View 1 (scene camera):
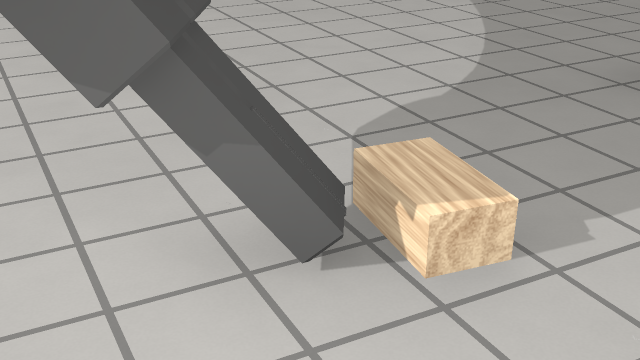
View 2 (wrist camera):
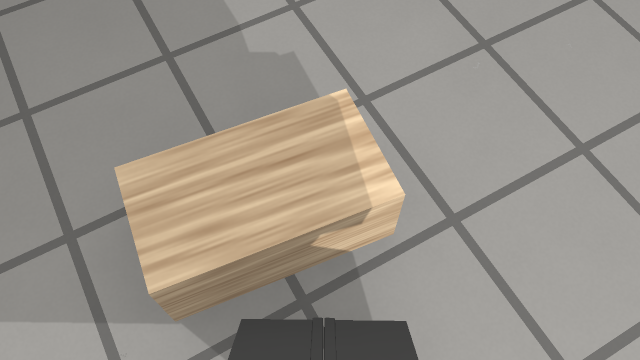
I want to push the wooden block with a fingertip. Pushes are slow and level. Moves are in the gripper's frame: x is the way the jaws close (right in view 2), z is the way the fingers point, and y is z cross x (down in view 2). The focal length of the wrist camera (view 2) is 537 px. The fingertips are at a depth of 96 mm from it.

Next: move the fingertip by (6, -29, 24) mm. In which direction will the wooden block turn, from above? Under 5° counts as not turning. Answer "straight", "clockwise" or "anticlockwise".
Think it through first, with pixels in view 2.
The push goes from (323, 353) to (351, 171).
In view 2, it goes mostly up.
The center of mass is at (262, 202). Projected to the push's height, it's at (263, 207).
The push's line passes right of the center of mass.
Pushing up, right of the center of mass, turns it counterclockwise.
Answer: anticlockwise
